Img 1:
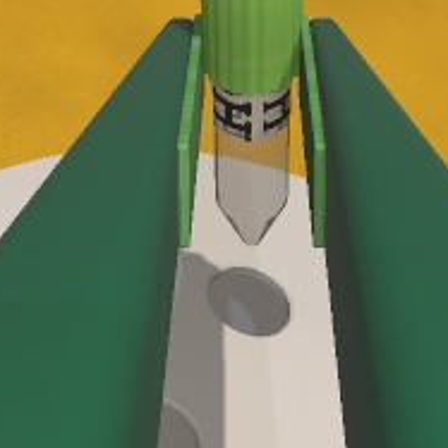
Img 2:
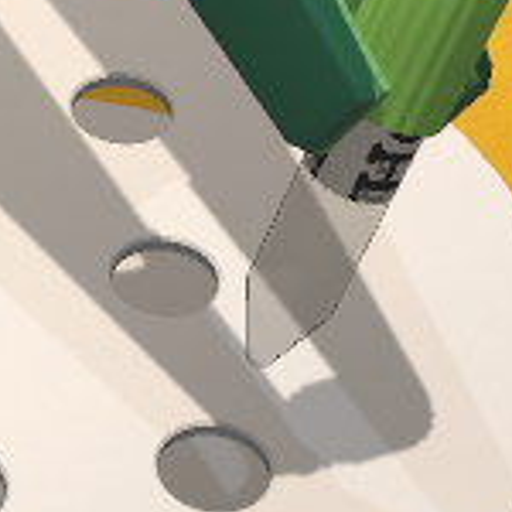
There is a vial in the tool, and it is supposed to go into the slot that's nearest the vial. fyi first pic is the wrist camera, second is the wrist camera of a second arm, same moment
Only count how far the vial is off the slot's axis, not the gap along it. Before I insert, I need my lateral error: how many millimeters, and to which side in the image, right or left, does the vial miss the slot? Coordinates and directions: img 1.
3.3 mm, left
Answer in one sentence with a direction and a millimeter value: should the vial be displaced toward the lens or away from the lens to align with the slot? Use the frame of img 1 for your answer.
It should be displaced 2.3 mm away from the lens.
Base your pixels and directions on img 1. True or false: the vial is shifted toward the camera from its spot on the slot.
True
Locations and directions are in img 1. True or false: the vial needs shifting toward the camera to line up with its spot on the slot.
False
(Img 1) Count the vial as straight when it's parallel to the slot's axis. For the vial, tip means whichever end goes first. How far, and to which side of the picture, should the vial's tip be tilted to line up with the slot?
17° to the left
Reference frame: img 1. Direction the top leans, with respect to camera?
Toward the camera.
